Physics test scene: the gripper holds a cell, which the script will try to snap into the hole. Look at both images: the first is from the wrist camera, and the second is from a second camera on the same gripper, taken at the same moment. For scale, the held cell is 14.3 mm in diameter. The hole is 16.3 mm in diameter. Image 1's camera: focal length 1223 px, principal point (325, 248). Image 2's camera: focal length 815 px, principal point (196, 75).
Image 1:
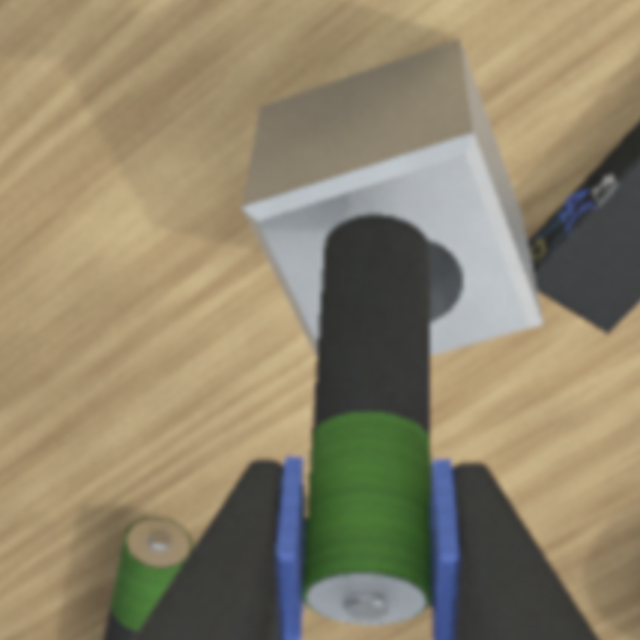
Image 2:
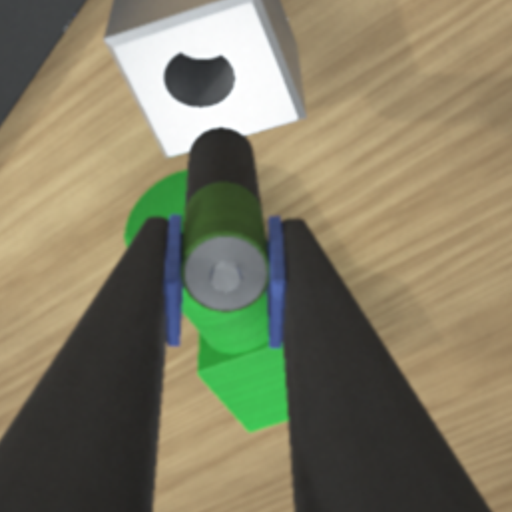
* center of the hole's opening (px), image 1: (408, 282)
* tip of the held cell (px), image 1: (376, 247)
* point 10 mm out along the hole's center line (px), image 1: (410, 323)
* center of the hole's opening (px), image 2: (199, 78)
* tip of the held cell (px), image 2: (221, 156)
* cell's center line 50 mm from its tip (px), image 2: (225, 273)
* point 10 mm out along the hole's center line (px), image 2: (198, 105)
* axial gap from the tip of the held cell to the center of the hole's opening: 11 mm
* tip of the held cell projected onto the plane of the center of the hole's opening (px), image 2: (221, 127)
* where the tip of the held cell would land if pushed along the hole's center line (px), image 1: (376, 206)
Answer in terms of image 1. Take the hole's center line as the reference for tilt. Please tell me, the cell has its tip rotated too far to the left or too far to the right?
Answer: Too far to the right.
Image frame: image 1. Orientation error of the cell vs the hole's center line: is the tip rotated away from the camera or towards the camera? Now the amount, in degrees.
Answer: towards, 17 degrees
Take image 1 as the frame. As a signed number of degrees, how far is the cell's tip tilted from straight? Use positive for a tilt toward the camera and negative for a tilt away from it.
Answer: +17°
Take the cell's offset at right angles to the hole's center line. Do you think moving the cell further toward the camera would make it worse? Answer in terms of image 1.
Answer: Yes
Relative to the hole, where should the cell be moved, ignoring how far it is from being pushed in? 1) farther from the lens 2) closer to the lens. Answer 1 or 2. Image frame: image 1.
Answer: 1
